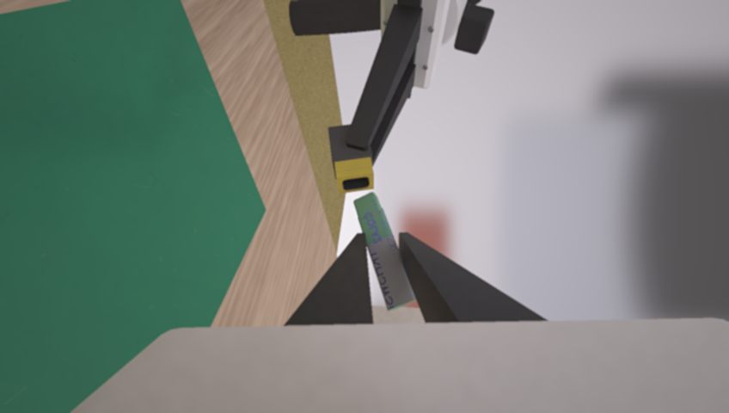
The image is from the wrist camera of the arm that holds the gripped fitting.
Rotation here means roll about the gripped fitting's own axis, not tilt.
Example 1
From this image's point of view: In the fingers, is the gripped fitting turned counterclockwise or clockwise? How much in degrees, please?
Counterclockwise, 21 deg
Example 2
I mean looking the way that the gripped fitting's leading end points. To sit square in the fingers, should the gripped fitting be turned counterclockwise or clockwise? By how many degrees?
Clockwise, 21 deg
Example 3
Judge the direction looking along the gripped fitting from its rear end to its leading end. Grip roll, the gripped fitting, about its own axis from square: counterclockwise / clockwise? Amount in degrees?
Counterclockwise, 21 deg
